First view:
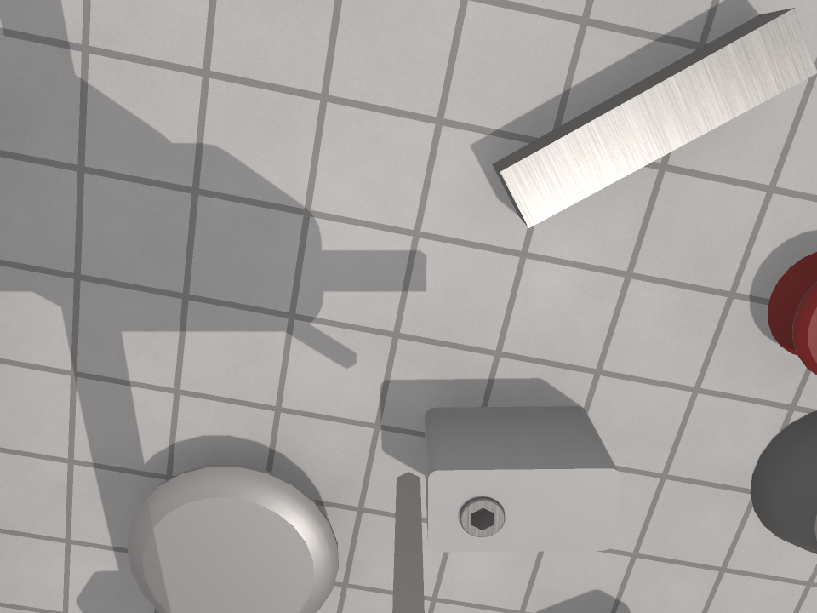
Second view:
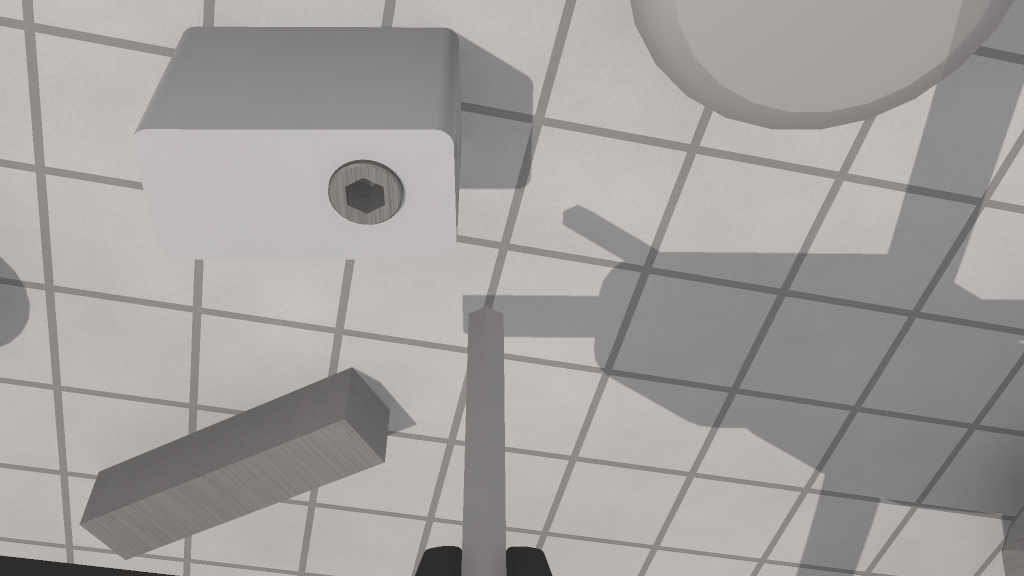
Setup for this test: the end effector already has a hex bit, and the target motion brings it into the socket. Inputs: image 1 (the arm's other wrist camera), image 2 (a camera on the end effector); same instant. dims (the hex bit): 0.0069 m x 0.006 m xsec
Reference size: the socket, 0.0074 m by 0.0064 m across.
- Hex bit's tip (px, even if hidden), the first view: (408, 482)
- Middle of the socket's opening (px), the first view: (482, 519)
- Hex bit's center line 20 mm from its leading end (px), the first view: (408, 534)
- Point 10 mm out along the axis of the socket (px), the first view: (486, 543)
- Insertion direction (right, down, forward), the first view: [0.00, -0.32, 0.95]
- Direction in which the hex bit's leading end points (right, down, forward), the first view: [0.00, -0.32, 0.95]
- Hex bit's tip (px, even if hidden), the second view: (486, 319)
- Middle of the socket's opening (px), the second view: (365, 196)
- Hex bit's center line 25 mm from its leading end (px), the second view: (485, 427)
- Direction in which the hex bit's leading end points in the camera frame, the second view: [-0.01, -0.64, 0.77]
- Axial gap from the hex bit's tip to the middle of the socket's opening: 10.2 mm
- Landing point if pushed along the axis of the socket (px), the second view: (486, 282)
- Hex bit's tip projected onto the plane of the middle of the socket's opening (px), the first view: (408, 460)

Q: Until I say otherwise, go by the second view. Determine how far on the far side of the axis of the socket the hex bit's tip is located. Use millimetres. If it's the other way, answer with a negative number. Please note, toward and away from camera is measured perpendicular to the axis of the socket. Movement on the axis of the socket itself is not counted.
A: 16.6

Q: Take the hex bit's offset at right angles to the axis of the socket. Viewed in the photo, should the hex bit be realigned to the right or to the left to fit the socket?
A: Left

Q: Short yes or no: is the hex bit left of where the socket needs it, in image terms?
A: No

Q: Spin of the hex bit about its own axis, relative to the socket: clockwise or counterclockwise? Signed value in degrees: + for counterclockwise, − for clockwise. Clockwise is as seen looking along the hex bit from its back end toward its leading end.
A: -1
